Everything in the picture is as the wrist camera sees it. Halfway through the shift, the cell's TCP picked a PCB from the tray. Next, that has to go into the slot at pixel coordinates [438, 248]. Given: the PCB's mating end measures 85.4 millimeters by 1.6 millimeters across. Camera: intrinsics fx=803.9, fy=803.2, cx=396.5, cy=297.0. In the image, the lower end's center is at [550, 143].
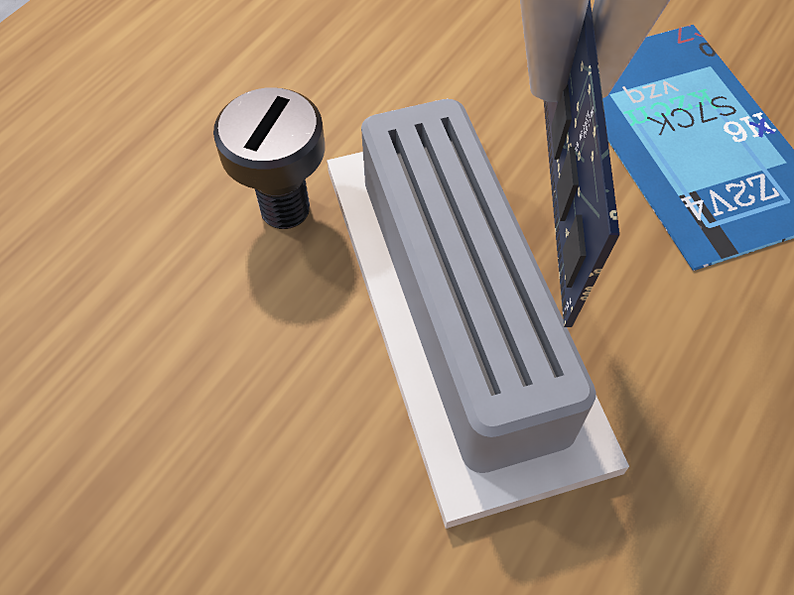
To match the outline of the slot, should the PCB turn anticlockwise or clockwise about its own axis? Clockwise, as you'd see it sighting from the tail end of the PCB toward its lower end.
Anticlockwise
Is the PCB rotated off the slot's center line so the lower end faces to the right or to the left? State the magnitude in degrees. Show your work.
Lower end at [550, 143]
30 mm back along its center line: [578, 48]
If it were straight, that would be at [576, 32]
The difference has a component of 3.3 px to the right
At about 5.55 px/mm, that's 3.3 / 5.55 = 0.6 mm
Its tail end leans asin(0.6 / 30) = 1° that way, so its lower end points to the left
So: Left, 1°
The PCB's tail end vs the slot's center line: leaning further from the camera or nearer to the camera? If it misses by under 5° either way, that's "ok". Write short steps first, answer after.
If it were straight, the PCB would be seen about 43° from end-on
It's seen about 36° from end-on
Its tail end leans 43 - 36 = 7° nearer to the camera, so its lower end points further from the camera
So: Nearer
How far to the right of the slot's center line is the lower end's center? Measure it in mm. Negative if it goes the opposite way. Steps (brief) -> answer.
Lower end at [550, 143], slot at [438, 248]
Gap along the axis ≈ 41.2 mm
Pushed straight in, it lands at [526, 250]
Its miss has a component of 86.7 px to the right
Scale that way ≈ 3.86 px/mm
Offset = 86.7 / 3.86 = 22.5 mm
So: 22.5
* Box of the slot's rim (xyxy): [388, 131, 499, 391]
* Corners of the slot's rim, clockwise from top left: [388, 133], [397, 131], [499, 388], [489, 391]
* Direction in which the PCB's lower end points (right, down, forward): [0.01, 0.40, 0.92]
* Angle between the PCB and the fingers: 6°
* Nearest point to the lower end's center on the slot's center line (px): [445, 141]
